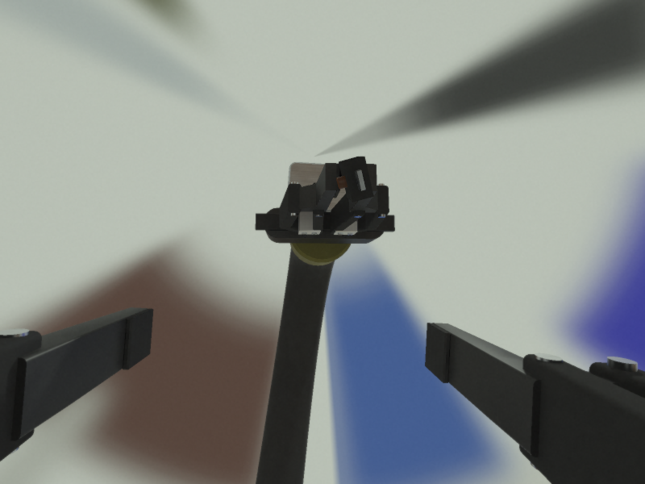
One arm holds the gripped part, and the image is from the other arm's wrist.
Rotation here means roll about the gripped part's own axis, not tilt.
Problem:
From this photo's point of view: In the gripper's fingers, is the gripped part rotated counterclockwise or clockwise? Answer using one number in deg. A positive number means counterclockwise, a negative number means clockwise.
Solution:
+16
